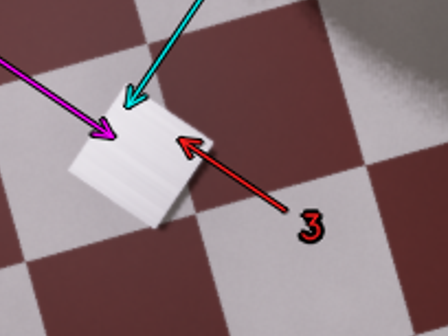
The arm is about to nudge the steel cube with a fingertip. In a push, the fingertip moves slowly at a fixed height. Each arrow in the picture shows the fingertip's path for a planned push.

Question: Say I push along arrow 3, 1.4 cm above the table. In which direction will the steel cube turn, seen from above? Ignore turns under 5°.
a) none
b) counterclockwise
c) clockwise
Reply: b
